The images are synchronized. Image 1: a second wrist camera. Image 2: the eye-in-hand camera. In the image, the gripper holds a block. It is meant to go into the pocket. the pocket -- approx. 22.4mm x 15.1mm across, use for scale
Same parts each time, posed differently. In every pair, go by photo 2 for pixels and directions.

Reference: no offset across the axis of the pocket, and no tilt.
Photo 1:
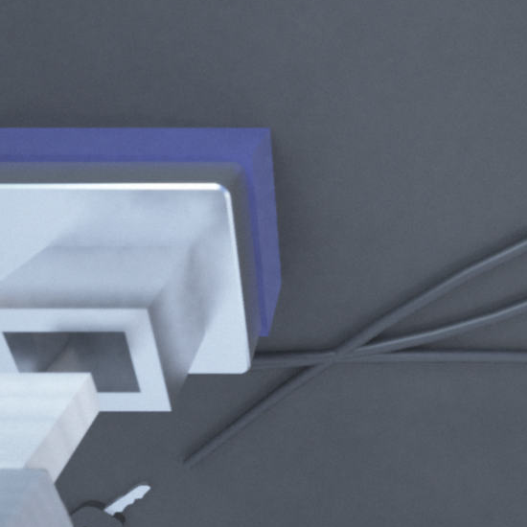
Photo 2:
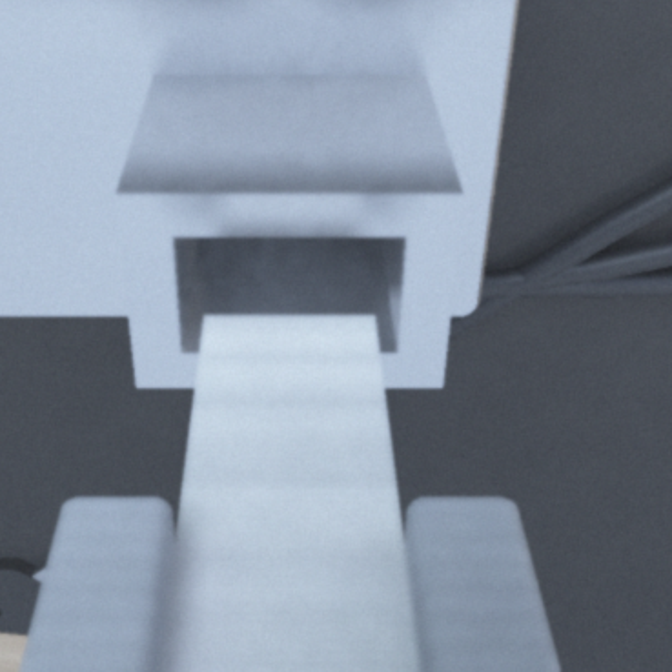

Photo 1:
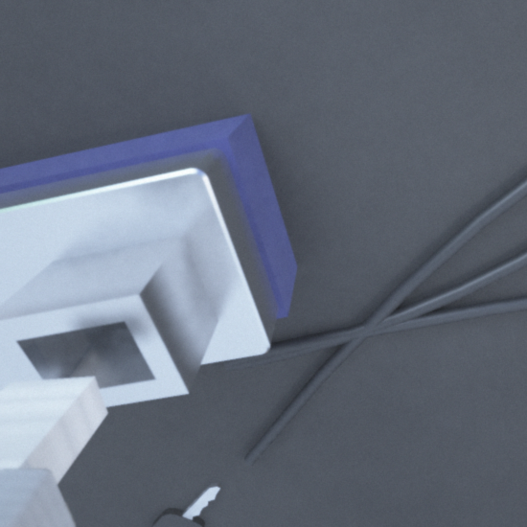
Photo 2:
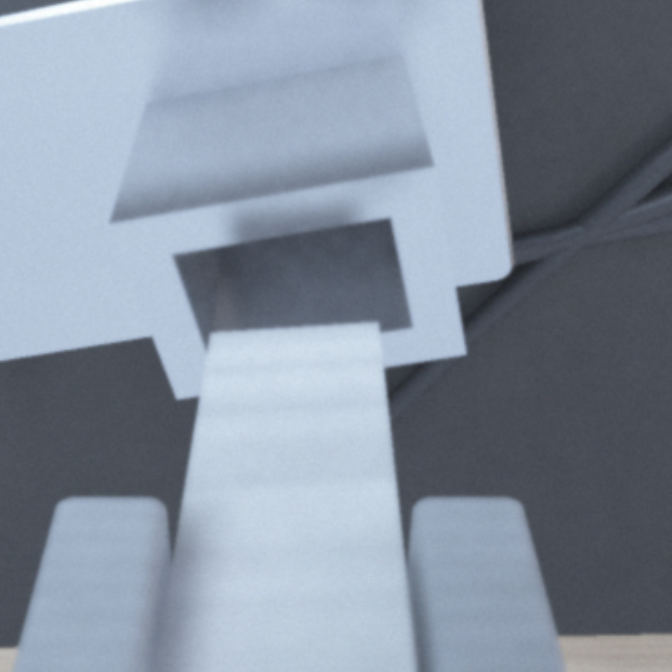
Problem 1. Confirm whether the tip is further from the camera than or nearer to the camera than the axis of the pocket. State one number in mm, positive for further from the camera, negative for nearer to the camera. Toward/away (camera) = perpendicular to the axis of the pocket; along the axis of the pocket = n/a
0
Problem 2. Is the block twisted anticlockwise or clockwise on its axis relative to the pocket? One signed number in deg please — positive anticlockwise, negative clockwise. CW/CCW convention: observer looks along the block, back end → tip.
-6
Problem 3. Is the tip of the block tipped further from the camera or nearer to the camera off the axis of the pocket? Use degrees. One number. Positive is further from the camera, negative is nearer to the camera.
5
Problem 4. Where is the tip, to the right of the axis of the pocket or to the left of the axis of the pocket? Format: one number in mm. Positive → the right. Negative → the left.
0
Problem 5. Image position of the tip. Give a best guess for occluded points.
(298,356)

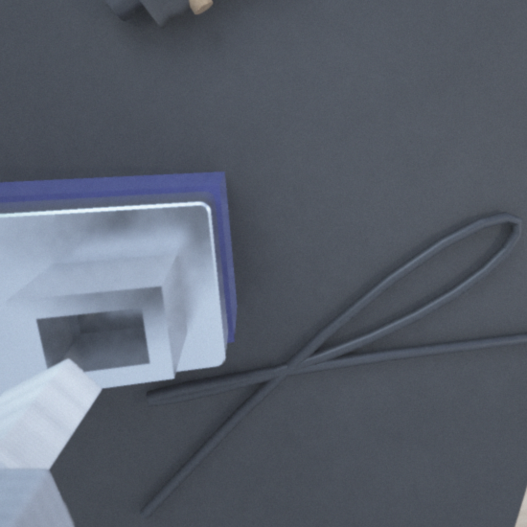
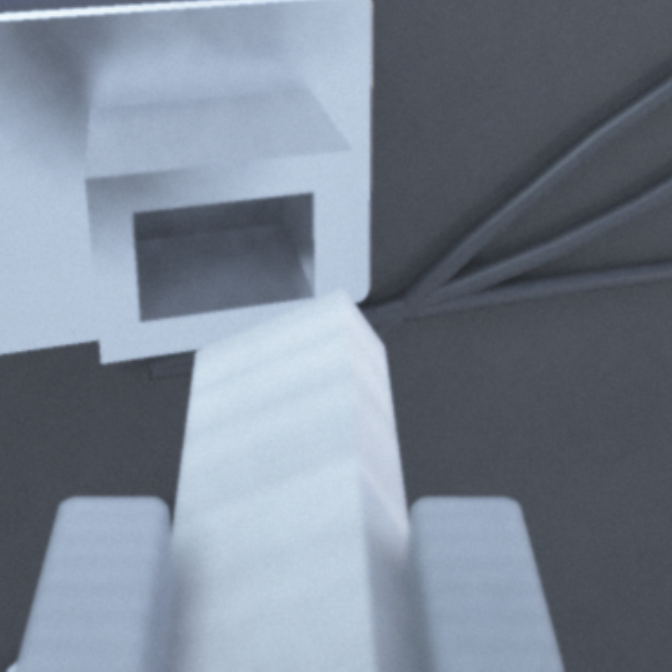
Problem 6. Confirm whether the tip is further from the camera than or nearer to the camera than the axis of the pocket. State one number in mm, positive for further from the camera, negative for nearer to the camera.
-5
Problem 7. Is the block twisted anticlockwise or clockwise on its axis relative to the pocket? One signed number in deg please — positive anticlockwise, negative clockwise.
30
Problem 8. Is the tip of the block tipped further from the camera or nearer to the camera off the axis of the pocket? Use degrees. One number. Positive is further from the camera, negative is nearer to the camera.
-7
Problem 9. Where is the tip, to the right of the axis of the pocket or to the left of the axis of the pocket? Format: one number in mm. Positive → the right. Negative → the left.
4
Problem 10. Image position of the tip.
(290,341)

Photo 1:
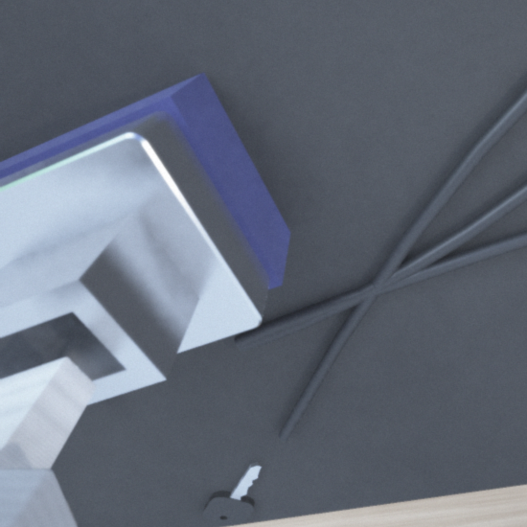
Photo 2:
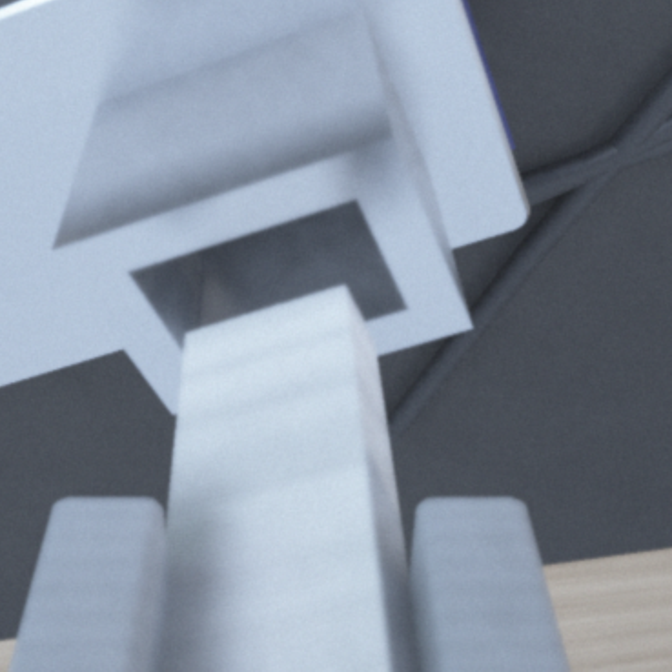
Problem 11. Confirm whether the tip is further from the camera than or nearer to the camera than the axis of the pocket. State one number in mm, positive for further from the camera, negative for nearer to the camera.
2
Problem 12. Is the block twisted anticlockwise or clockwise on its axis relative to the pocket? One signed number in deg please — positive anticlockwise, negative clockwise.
0
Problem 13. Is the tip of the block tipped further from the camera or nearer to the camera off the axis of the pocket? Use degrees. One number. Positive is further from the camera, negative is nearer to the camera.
0
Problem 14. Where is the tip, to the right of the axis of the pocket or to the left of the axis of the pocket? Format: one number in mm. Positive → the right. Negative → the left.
1
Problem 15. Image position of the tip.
(280,330)
